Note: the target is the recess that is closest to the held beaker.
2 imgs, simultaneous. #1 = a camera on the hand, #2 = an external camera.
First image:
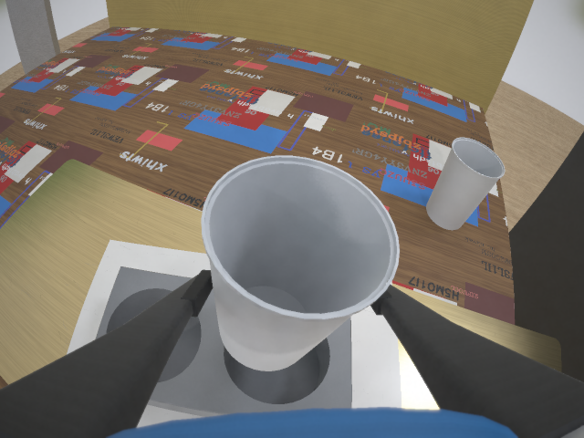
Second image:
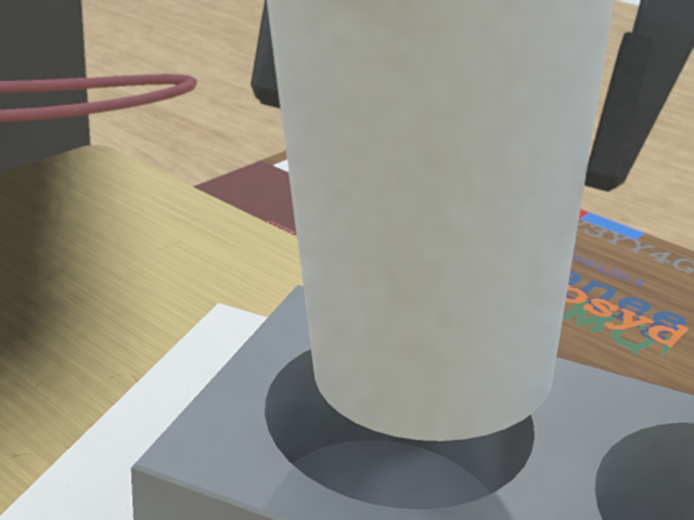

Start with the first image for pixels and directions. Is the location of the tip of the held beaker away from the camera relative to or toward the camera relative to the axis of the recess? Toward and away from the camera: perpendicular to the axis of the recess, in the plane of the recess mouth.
away
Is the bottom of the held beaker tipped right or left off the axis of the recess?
left
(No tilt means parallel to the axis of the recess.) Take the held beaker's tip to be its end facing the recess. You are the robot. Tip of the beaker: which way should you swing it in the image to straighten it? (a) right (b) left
a
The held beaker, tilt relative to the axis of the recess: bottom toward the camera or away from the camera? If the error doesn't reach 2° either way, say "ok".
ok
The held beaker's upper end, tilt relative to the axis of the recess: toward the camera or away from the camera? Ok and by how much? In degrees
1° away
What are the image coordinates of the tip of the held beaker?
[266, 326]
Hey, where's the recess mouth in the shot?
[277, 352]
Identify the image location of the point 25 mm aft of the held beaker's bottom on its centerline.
[272, 309]
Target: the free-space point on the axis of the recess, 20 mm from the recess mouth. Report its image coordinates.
[279, 342]
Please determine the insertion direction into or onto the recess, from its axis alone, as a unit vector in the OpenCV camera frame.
[-0.11, 0.64, 0.76]
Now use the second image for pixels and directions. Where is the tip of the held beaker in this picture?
[432, 365]
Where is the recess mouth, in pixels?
[399, 411]
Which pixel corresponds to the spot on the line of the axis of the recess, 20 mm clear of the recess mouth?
[408, 344]
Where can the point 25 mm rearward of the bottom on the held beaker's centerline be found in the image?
[433, 267]
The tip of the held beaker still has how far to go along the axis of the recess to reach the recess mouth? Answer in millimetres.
22.4 mm
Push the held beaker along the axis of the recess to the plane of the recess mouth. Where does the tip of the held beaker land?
[420, 441]
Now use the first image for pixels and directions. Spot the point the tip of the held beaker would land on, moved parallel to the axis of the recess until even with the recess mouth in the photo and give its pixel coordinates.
[265, 338]
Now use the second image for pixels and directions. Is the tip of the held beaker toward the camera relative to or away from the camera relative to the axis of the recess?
toward
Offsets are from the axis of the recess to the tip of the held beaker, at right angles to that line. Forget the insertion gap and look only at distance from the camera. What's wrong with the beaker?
Too close to the camera.
